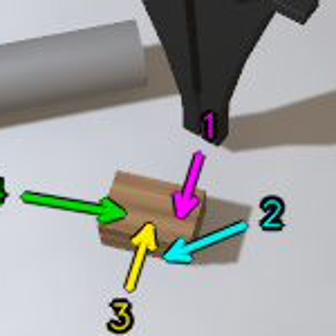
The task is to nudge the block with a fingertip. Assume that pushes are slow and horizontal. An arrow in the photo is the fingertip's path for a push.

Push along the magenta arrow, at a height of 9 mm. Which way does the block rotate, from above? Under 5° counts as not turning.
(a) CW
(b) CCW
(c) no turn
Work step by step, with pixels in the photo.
The push goes from (199, 155) to (180, 214).
In the photo, it goes mostly down.
The center of mass is at (153, 217).
The push's line passes right of the center of mass.
Pushing down, right of the center of mass, turns it clockwise.
Answer: a
